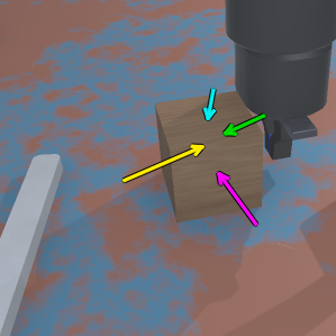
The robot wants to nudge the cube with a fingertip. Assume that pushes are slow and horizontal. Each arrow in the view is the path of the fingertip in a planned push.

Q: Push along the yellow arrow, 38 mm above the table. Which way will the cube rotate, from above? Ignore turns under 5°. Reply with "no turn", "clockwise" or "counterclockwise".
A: no turn
